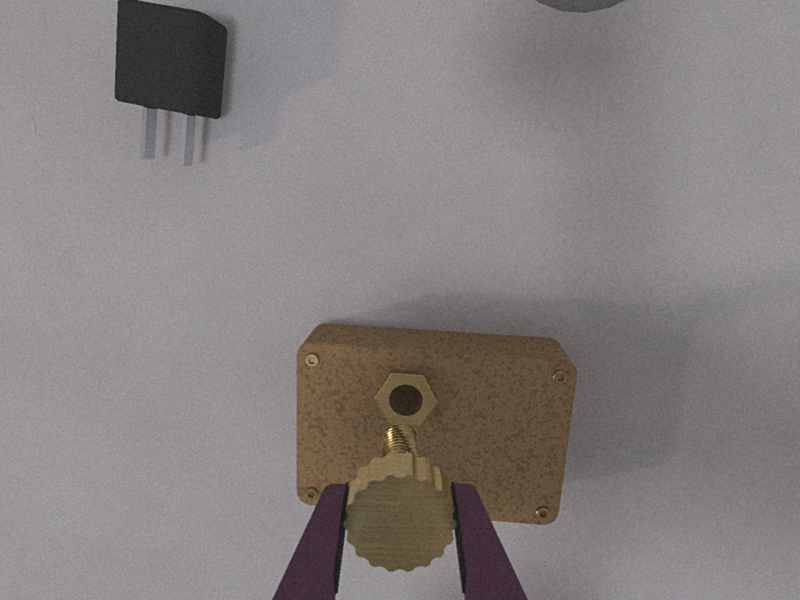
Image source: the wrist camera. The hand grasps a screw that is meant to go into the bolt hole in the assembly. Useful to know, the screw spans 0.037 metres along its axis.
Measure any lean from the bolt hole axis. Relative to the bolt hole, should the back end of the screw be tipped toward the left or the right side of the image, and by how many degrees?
Toward the left side, 4 degrees

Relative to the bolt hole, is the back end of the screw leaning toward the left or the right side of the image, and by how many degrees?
Toward the right side, 4 degrees

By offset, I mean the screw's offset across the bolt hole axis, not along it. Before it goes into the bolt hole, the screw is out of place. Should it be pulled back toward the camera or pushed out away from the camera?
Pulled back

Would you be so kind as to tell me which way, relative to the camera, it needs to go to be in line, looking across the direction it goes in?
Toward the camera

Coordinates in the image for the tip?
(400, 438)

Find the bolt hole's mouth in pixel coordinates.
(405, 400)

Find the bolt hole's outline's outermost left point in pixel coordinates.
(389, 397)

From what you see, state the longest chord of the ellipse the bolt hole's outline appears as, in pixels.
34

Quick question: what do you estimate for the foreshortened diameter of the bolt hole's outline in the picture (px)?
31

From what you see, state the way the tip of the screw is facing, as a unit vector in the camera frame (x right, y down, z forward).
[0.00, -0.25, 0.97]

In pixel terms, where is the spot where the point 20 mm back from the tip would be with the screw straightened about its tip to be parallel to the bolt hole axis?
(393, 478)

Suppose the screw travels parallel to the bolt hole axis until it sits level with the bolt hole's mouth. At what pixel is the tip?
(405, 404)
